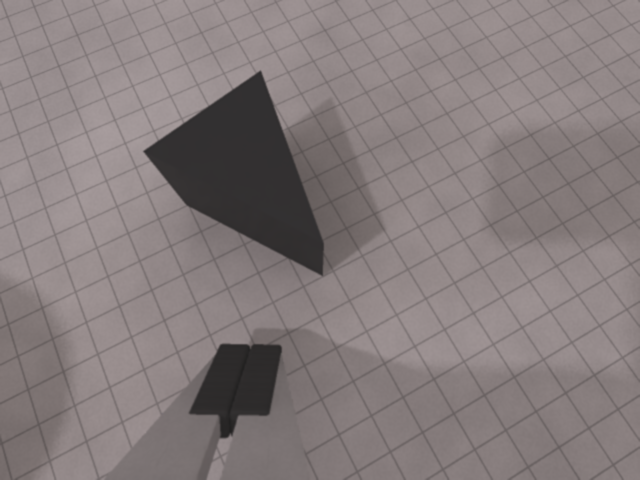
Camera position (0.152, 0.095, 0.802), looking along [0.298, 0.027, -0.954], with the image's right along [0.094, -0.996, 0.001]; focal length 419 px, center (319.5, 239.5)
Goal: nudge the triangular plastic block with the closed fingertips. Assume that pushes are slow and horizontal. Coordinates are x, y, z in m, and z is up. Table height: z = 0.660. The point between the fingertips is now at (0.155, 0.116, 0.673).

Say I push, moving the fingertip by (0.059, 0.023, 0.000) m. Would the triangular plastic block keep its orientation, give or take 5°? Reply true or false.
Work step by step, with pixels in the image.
The push goes from (251, 354) to (210, 169).
In the image, it goes mostly up.
The center of mass is at (252, 181). Projected to the push's height, it's at (255, 190).
The push's line passes left of the center of mass.
Pushing up, left of the center of mass, turns it clockwise.
Answer: false

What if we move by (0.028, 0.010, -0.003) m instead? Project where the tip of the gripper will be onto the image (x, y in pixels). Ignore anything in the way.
(234, 265)

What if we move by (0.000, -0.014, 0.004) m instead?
(298, 359)

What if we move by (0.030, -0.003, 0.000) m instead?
(273, 258)

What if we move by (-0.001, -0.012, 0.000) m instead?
(291, 361)
